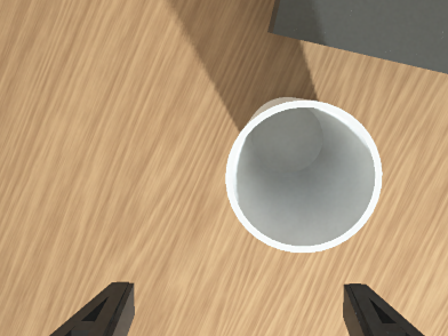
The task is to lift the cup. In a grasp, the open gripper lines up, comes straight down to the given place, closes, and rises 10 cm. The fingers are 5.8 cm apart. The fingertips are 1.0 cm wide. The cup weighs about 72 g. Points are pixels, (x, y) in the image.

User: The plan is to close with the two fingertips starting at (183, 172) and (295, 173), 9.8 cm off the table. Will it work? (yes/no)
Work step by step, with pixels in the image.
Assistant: Way in: clear.
Between the pads: nothing. They close 0.2 cm short of it.
Answer: no
